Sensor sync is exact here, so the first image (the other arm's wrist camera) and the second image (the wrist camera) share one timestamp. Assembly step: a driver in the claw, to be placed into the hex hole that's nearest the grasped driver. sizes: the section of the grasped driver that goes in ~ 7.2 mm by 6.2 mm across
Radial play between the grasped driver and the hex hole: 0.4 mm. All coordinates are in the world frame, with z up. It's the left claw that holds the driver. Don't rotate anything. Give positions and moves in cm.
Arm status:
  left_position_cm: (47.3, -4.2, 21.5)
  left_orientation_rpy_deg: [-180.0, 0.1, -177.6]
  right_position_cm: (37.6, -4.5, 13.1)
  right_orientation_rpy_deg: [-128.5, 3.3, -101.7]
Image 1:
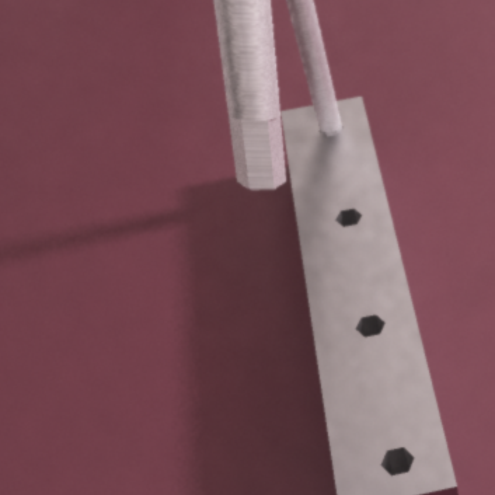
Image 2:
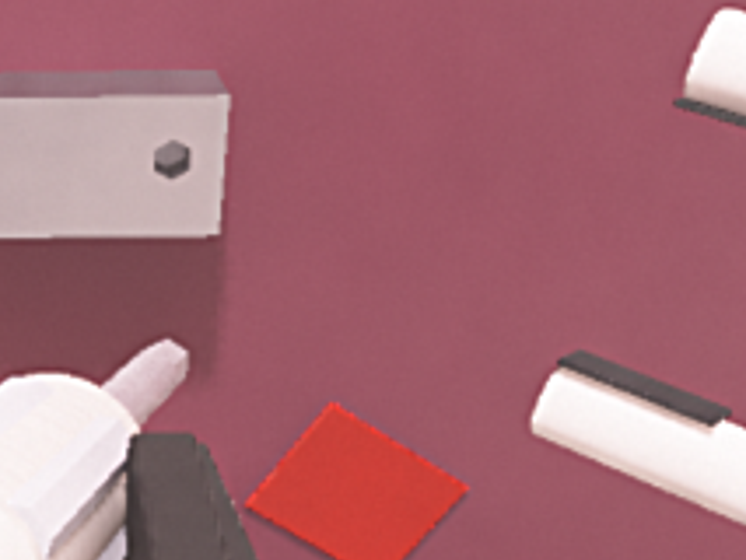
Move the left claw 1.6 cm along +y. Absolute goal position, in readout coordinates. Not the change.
(47.3, -2.6, 21.5)
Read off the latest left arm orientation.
[-180.0, 0.1, -177.6]
